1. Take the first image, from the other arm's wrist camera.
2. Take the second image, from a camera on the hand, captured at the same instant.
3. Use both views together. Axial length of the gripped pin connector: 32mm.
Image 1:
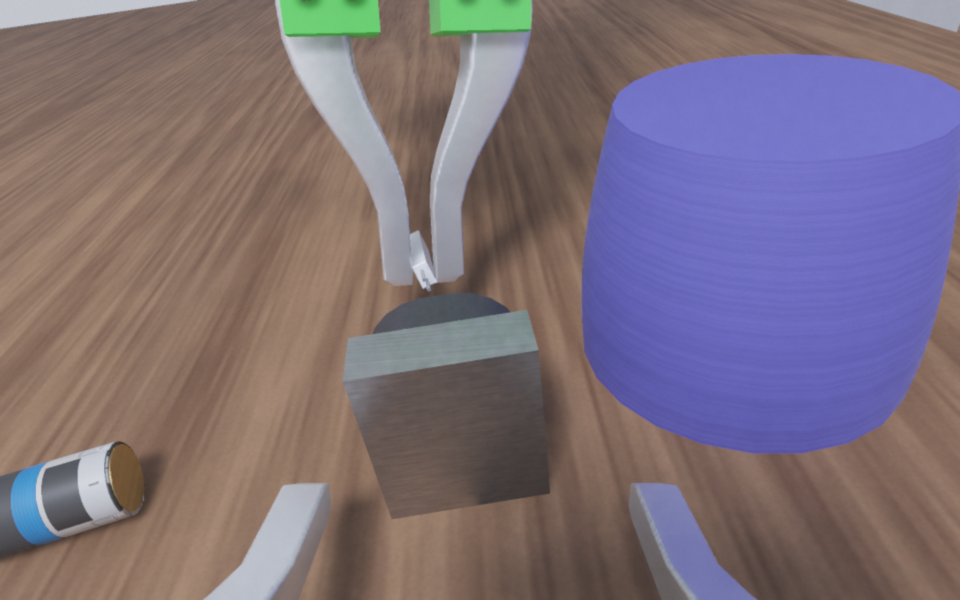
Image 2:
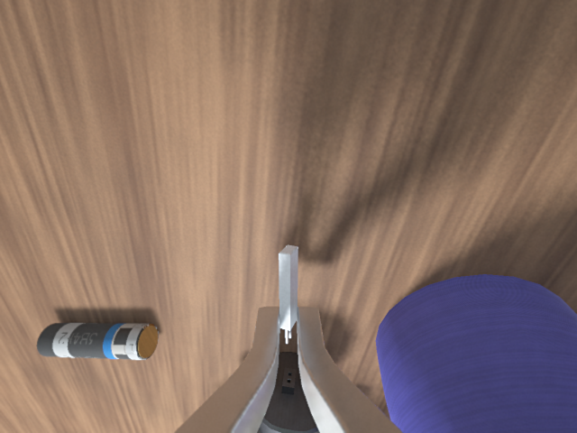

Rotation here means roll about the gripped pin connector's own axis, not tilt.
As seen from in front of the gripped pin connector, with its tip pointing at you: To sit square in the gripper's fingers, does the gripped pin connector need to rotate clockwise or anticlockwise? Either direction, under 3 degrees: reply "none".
clockwise
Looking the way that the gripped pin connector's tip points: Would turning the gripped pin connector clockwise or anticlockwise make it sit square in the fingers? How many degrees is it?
22.4 degrees anticlockwise
